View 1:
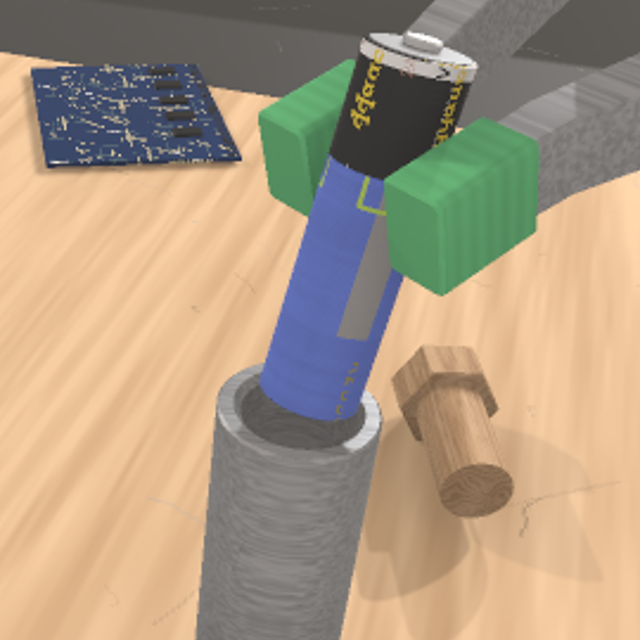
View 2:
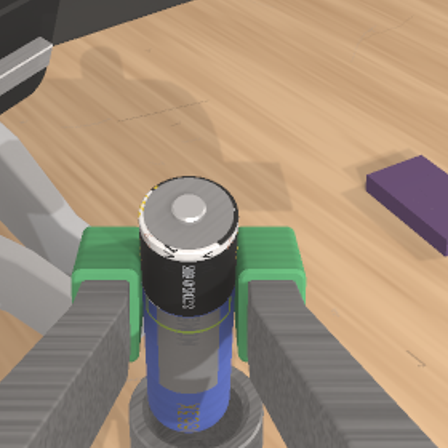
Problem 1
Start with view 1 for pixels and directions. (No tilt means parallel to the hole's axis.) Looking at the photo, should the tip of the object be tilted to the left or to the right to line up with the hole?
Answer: To the right.
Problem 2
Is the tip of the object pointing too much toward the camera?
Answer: Yes
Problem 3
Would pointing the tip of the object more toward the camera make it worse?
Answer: Yes
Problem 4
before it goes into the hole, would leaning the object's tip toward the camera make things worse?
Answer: yes
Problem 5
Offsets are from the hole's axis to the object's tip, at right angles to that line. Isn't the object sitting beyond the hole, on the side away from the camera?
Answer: No
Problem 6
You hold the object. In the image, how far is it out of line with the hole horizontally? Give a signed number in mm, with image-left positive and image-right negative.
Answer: -1.0 mm
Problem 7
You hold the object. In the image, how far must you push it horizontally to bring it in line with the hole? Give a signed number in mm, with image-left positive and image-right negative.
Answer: +1.0 mm
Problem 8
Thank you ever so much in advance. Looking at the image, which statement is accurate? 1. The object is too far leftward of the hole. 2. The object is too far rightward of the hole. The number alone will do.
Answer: 2
